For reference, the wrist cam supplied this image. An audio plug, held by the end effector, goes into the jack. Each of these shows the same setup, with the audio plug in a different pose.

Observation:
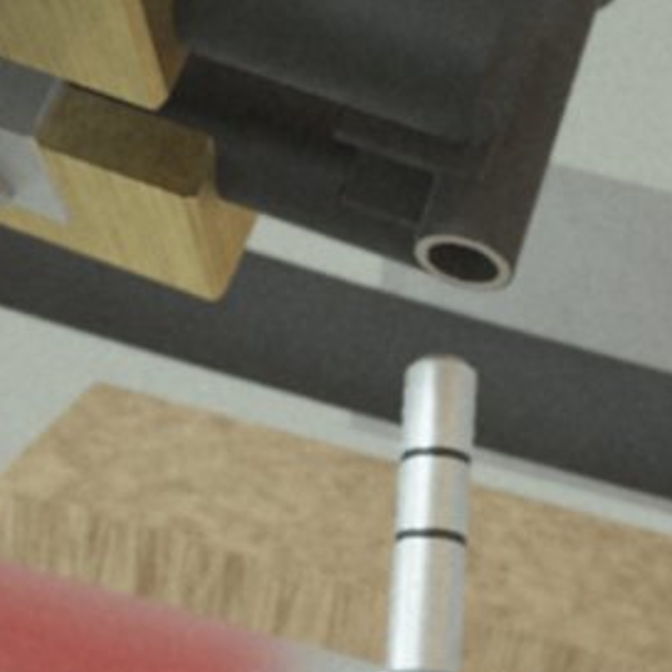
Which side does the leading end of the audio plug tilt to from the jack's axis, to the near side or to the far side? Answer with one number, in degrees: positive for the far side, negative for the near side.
1

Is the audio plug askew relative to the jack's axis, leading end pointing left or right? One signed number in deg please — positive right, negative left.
-13

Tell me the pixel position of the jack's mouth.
(462, 262)

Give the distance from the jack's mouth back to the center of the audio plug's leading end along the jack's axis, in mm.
9 mm

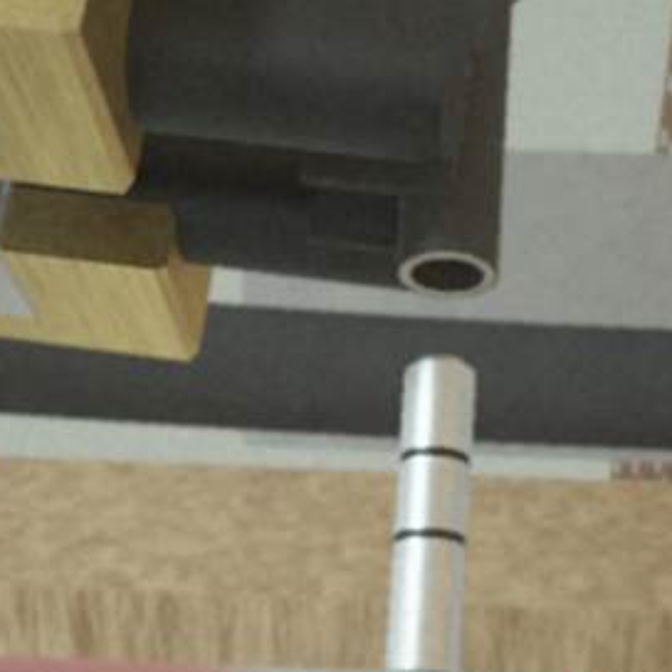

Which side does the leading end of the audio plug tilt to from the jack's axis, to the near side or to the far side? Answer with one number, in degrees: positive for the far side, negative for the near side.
0

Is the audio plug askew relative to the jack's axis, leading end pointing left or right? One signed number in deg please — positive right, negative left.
0

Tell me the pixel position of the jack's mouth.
(447, 275)

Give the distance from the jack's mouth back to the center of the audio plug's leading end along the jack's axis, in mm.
9 mm

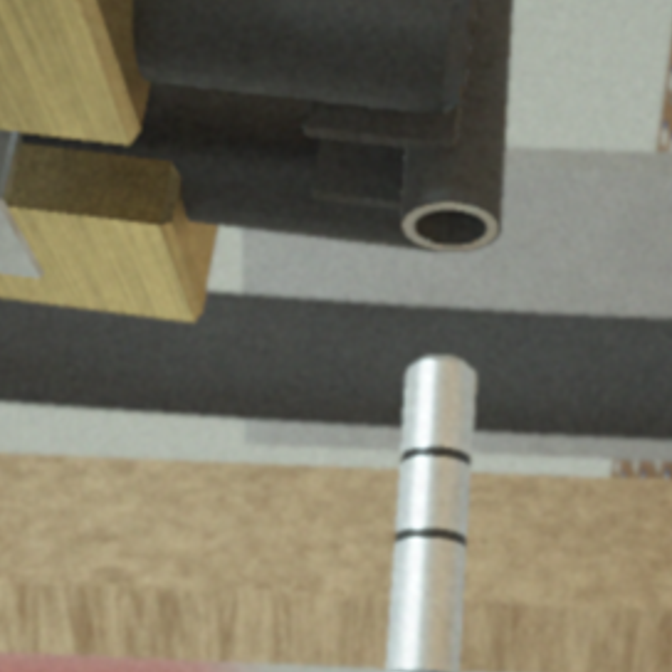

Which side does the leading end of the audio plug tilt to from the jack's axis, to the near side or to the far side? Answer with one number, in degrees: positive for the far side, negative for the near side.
0

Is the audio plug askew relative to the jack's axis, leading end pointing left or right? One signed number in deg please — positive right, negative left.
0

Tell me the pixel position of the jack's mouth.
(450, 227)

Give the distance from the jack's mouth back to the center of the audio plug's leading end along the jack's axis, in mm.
14 mm

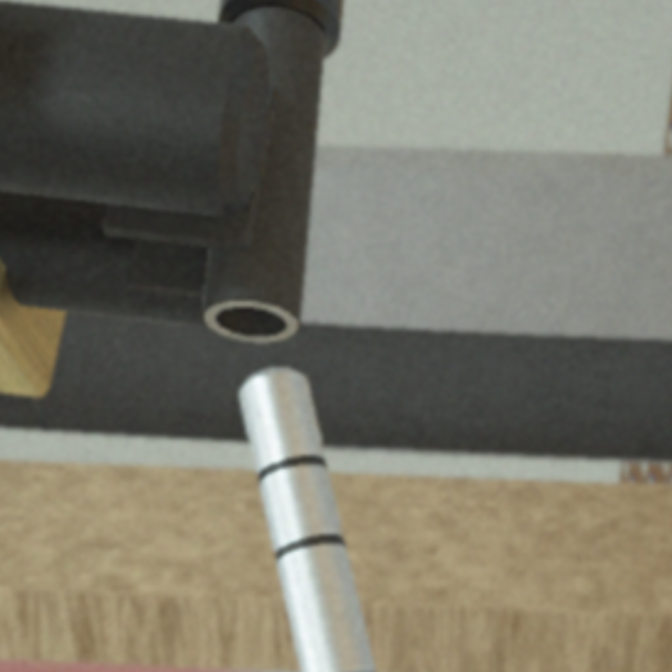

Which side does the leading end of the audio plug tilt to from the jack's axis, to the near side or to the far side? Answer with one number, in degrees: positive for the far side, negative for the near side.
2

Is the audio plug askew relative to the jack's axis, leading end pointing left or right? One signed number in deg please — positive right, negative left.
-17

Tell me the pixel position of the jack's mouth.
(251, 321)

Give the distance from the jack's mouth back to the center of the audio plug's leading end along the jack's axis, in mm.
7 mm

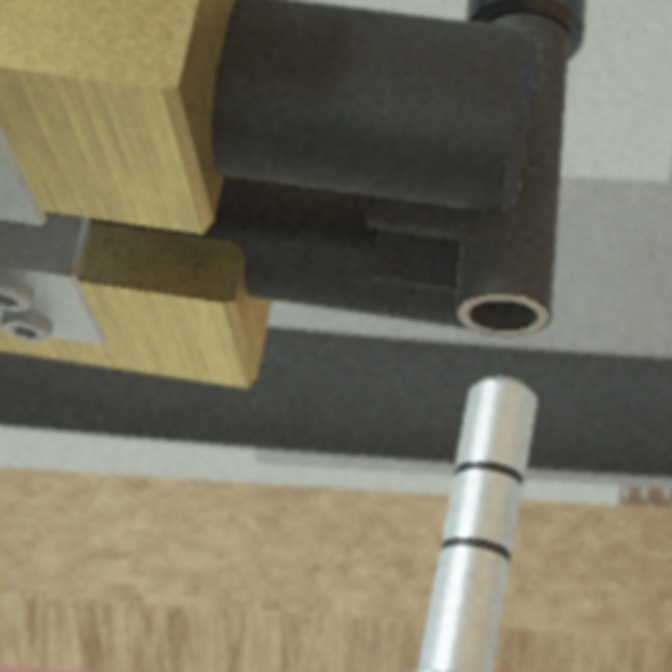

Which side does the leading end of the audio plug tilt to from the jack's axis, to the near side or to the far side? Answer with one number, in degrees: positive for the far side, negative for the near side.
4

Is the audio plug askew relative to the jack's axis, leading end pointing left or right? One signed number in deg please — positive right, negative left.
5

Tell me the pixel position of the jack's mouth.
(502, 315)

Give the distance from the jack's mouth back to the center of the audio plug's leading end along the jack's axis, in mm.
10 mm

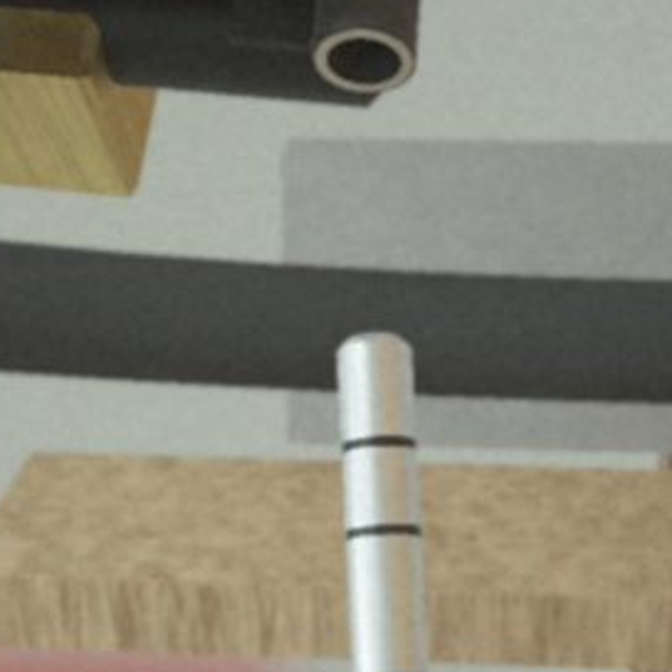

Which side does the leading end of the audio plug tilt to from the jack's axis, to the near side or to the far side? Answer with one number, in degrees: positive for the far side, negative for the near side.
-8

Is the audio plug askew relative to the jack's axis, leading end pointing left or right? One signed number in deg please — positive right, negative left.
-7

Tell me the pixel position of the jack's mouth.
(364, 61)

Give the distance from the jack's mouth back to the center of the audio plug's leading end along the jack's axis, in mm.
27 mm

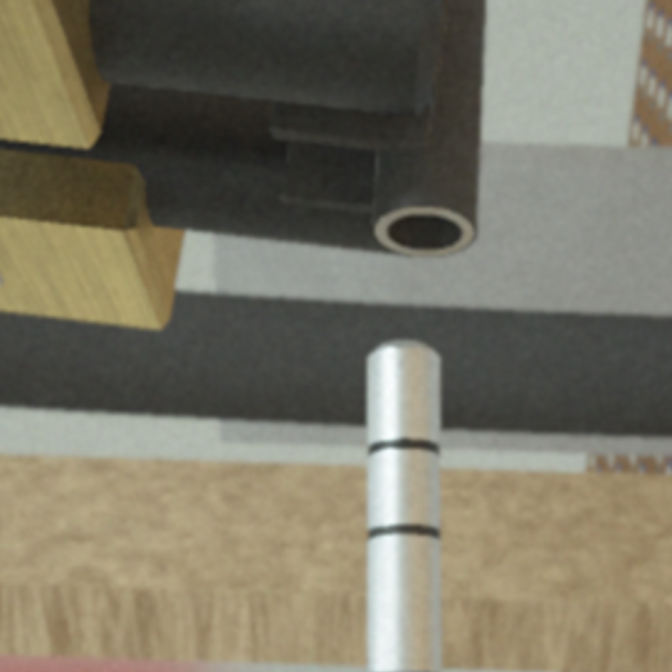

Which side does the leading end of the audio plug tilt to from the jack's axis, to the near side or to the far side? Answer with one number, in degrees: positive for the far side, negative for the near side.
-5

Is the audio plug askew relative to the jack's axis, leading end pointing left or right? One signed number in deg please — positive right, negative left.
-3

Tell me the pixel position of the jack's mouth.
(424, 232)

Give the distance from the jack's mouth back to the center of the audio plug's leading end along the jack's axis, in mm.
12 mm

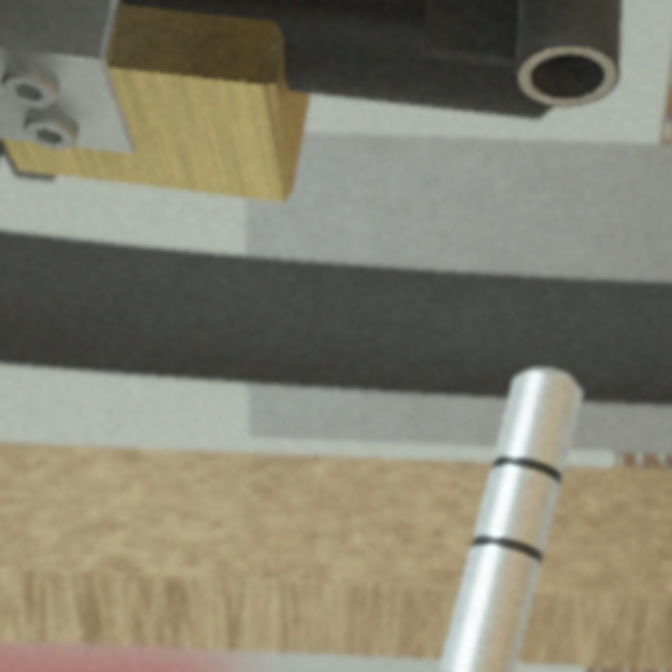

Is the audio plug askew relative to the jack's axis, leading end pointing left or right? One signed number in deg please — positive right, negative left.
11

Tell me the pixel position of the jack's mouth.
(567, 76)

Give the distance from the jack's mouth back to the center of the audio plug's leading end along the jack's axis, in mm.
28 mm
